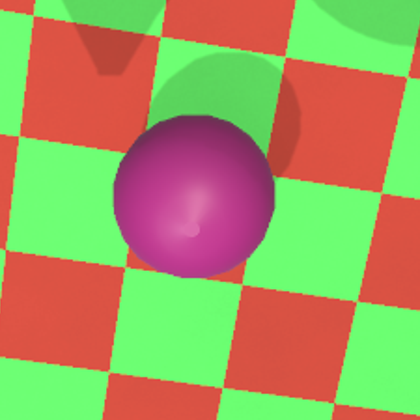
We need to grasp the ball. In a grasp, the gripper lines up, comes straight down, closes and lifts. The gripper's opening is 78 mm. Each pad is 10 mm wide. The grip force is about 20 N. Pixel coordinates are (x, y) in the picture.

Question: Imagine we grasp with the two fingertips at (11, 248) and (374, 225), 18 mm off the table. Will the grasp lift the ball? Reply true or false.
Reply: true
